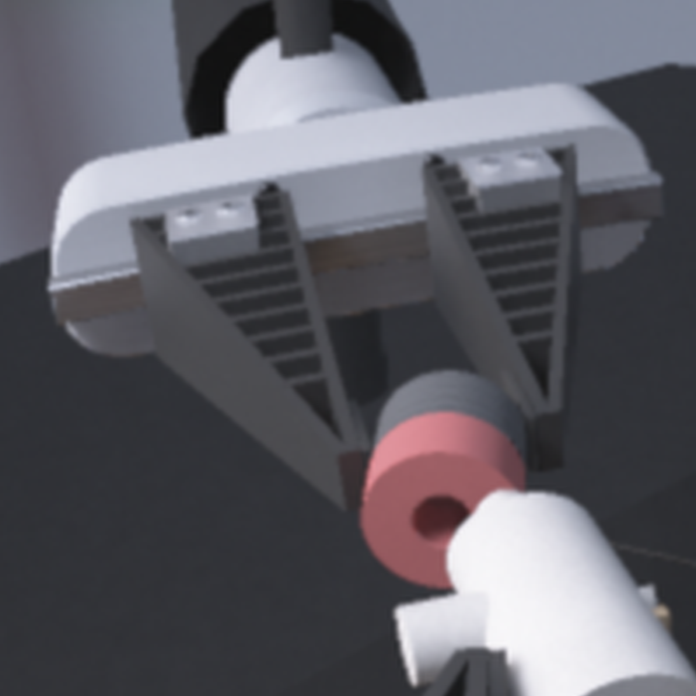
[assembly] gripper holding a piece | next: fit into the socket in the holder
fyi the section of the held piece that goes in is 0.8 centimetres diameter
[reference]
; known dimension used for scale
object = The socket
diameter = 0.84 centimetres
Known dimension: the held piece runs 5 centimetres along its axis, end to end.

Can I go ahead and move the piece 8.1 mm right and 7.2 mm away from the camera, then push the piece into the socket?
Not yet. That move goes the wrong way. Swing the piece's back end 15° left and 7° away from the camera, pivoting on its tip. Shift the piece 8.1 mm left and 7.2 mm away from the camera. Then push it straight in.
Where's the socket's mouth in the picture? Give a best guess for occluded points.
(442,521)
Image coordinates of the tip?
(503,516)
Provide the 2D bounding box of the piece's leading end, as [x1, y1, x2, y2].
[474, 489, 533, 543]
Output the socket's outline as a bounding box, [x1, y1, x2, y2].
[412, 496, 473, 546]
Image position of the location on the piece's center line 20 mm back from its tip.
(546,593)
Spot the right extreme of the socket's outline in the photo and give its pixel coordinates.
(473,524)
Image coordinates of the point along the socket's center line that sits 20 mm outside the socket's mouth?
(433,610)
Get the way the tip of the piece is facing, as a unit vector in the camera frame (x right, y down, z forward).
[-0.32, -0.43, 0.84]
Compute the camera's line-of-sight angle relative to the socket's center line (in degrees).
34
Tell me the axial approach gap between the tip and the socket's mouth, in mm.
8.3
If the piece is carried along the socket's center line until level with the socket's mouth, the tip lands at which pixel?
(505,482)
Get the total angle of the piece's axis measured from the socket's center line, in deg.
17
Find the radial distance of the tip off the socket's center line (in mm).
10.8
